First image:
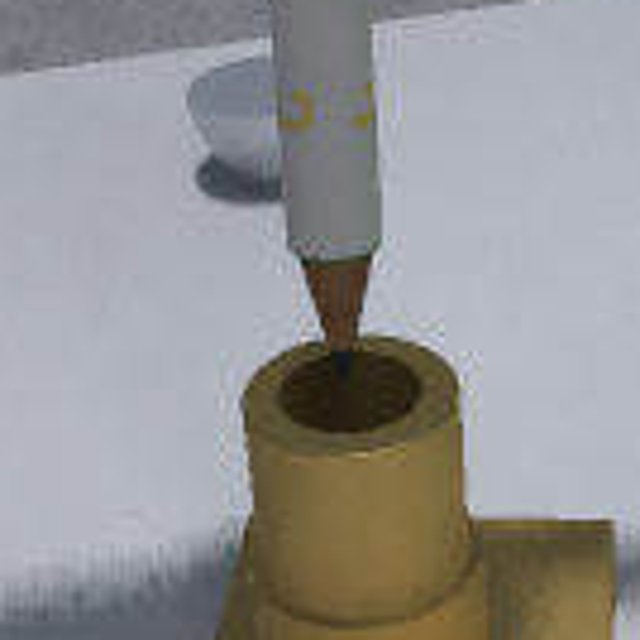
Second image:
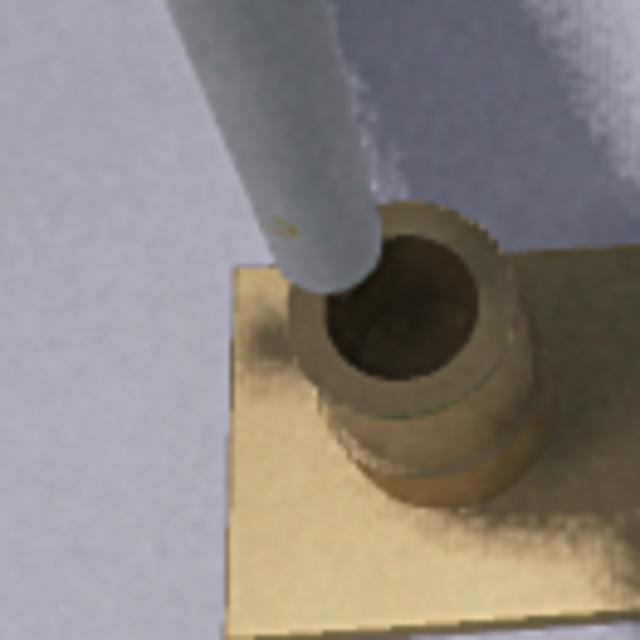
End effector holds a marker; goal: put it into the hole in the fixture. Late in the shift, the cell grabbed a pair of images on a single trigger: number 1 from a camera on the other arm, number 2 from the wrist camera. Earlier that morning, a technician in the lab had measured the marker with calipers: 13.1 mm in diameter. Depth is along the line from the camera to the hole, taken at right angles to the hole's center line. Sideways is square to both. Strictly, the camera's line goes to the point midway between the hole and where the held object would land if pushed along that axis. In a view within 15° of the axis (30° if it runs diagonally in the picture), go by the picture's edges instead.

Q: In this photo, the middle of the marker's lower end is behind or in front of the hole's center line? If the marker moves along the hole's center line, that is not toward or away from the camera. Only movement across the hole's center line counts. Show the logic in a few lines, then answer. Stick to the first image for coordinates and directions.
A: The first image: bottom at (343, 376), hole at (350, 391)
The second image: bottom at (344, 296), hole at (401, 306)
Let g be the gap along the axis, d the offset away from the first image's camera, and s the offset to the right in the first image
s ≈ -0.7 mm
In the first image it looks 2.1 mm out along the axis: 0.84 g + 0.55 d = 2.1
In the second image it looks -6.2 mm across the axis (right is positive): 0.97 d - 0.23 s = -6.2
Solving: g = 6.8 mm, d = -6.6 mm
Final answer: In front
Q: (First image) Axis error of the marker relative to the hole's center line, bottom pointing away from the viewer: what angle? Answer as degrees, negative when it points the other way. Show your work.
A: Bottom at (343, 376)
50 mm back along its center line: (321, 35)
If it were straight, that would be at (313, 46)
The difference has a component of 11.9 px away from the viewer
At about 3.11 px/mm, that's 11.9 / 3.11 = 3.8 mm
Its rear end leans asin(3.8 / 50) = 4° that way, so its bottom points toward the viewer
Final answer: -4
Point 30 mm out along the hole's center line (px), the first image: (333, 207)
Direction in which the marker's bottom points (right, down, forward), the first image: [0.07, 0.91, 0.40]
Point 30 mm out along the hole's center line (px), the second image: (364, 227)
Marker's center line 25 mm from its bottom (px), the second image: (322, 229)
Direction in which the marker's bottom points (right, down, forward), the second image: [-0.13, 0.32, 0.94]
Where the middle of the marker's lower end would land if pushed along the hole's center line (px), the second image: (353, 312)
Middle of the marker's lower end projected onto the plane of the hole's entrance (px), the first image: (347, 417)
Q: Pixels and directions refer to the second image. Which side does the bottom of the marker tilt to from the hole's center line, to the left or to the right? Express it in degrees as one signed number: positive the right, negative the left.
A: -4
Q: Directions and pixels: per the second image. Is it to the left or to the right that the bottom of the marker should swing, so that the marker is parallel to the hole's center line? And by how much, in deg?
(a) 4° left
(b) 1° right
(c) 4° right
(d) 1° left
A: c
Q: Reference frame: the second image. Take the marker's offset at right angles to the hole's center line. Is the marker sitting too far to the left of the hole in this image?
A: Yes
